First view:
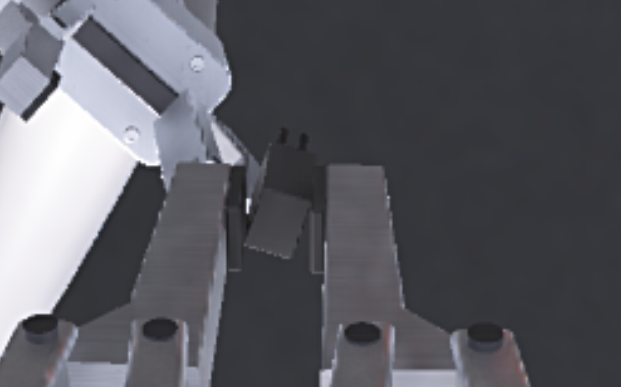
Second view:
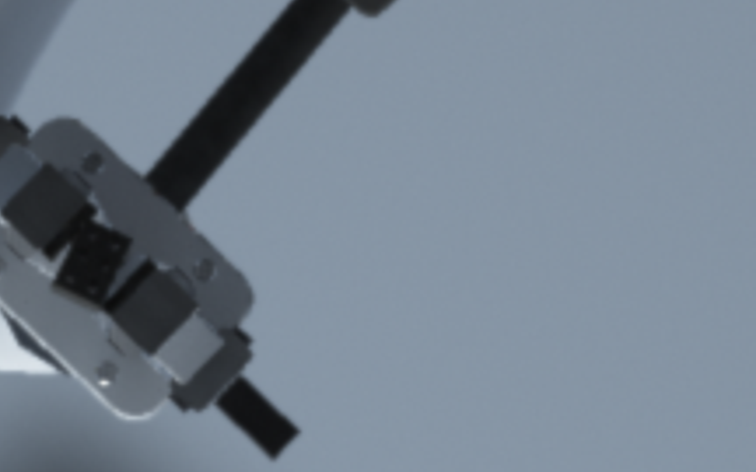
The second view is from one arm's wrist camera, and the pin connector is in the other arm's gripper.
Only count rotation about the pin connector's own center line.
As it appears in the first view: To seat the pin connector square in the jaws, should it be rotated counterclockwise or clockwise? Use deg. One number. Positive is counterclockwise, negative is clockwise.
17
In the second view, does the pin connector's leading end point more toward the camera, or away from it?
Toward
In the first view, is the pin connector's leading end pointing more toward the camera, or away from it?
Away
